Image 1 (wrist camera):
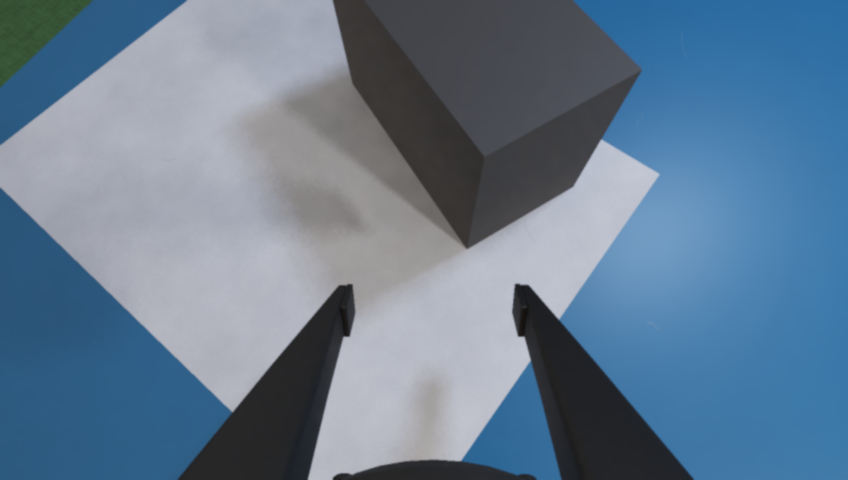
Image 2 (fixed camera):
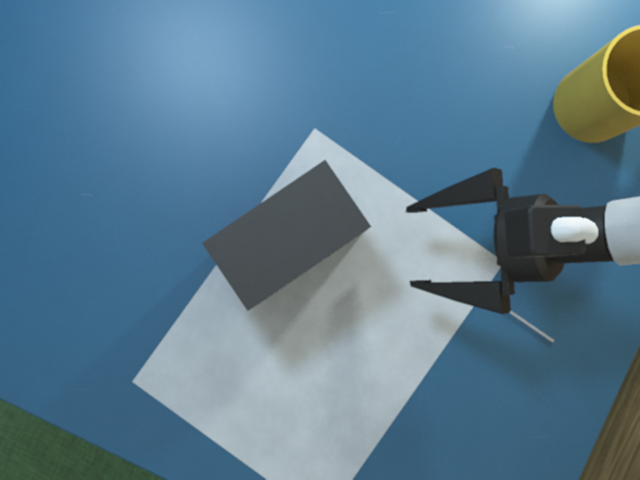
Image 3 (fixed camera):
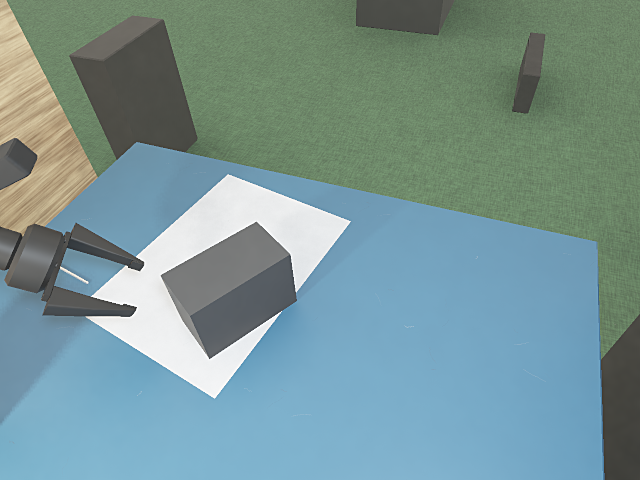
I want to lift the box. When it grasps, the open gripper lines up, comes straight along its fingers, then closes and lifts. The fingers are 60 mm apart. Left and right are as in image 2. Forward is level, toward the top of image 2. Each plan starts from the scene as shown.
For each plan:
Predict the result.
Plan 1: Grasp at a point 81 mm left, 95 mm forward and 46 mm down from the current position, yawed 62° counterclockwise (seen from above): A finger hits the table on the way in.
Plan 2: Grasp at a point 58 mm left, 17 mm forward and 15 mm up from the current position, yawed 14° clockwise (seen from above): It slips out as the fingers close.
